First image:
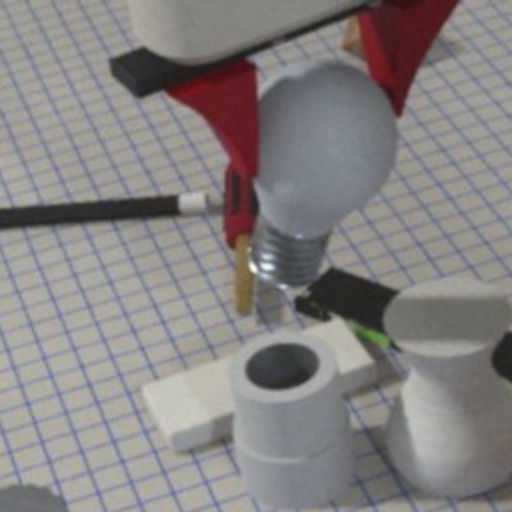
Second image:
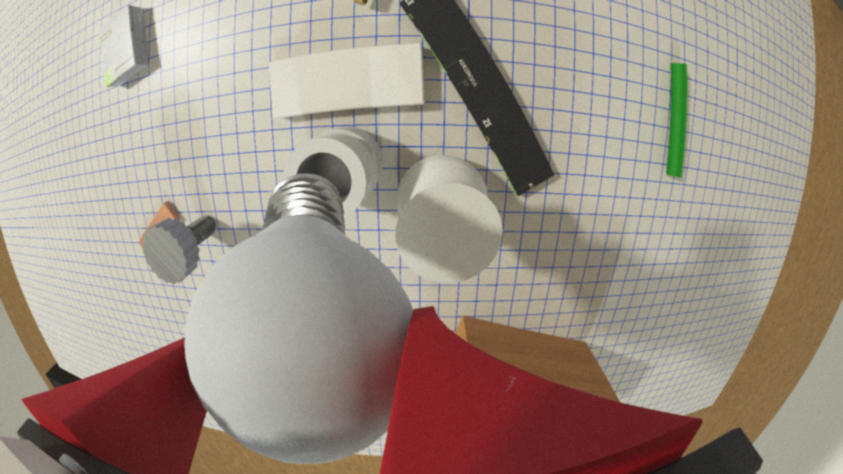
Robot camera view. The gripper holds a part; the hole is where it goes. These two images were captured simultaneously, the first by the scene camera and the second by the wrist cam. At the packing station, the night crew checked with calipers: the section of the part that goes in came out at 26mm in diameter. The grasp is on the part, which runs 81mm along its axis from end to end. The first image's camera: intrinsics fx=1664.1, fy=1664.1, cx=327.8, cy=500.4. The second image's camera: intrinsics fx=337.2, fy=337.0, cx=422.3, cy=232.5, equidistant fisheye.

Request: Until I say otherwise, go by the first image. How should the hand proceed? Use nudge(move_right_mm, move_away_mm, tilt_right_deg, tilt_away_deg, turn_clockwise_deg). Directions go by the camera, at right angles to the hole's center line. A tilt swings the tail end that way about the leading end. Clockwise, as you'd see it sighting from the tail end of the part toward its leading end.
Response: nudge(-5.6, -2.5, -18, 12, 0)
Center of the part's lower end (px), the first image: [282, 264]
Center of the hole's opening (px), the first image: [282, 366]
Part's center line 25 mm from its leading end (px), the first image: [298, 211]
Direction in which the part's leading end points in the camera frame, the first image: [-0.23, 0.59, 0.77]
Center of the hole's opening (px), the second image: [323, 181]
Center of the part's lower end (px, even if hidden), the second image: [305, 205]
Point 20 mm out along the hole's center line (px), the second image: [309, 192]
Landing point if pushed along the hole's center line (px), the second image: [335, 178]
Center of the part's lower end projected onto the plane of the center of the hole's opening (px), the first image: [297, 359]

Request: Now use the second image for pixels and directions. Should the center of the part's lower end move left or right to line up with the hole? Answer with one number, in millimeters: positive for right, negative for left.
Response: -6.1

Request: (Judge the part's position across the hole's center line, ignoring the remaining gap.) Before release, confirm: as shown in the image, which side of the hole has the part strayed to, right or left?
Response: Right
